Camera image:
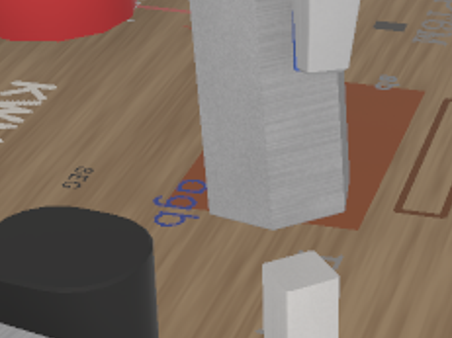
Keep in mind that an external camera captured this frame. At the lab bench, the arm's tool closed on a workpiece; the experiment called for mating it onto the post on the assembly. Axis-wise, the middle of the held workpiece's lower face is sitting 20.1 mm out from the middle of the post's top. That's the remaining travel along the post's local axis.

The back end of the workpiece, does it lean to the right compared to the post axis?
No
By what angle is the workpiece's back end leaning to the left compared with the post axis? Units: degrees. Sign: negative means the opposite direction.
+3
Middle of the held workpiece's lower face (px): (281, 197)
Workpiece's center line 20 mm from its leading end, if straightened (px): (279, 109)
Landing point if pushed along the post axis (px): (282, 279)
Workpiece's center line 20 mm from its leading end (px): (274, 106)
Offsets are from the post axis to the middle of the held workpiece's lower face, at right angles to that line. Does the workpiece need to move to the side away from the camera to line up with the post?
Yes
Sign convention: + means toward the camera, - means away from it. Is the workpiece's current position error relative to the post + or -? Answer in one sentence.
The error is +.
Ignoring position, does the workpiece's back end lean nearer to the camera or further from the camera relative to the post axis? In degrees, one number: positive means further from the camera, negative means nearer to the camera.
+4
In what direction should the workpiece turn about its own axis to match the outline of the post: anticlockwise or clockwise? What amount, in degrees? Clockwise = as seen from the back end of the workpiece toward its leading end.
2 deg anticlockwise
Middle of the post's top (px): (300, 270)
